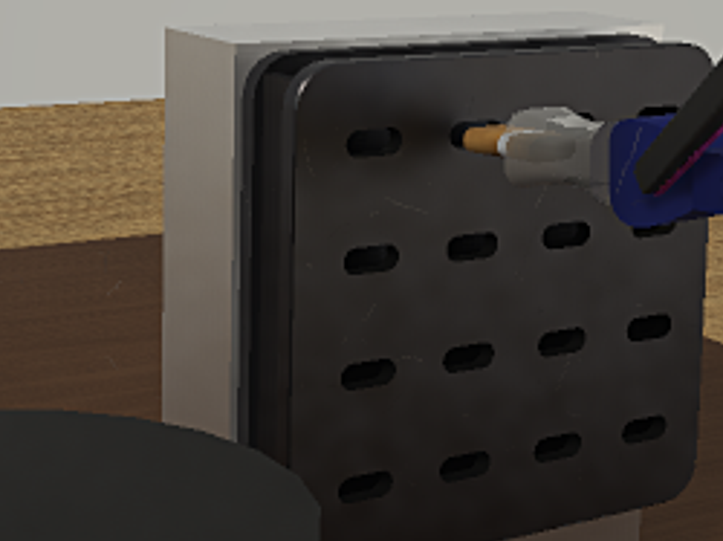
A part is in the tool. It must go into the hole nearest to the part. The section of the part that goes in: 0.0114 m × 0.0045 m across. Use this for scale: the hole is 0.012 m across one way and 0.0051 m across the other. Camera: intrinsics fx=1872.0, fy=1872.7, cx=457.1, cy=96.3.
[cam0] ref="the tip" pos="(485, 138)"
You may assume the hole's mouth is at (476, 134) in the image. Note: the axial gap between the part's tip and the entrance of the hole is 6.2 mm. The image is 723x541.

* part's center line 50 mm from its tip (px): (686, 169)
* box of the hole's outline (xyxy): [450, 119, 501, 148]
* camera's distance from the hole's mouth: 35.1 cm
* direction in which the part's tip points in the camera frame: [-0.65, -0.09, 0.76]
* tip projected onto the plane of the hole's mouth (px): (466, 133)
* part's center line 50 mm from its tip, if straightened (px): (665, 185)
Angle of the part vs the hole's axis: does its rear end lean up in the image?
yes
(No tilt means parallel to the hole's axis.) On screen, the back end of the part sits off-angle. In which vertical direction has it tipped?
Up
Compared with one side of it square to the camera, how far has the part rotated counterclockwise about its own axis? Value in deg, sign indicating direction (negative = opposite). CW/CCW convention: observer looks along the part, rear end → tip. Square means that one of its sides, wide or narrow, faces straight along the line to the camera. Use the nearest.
+11.4
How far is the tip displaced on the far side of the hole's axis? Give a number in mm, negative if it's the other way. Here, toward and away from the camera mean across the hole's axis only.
-2.3
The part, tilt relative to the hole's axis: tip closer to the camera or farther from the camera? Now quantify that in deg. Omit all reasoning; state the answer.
closer, 4.6 deg
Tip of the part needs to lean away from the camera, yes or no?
Yes
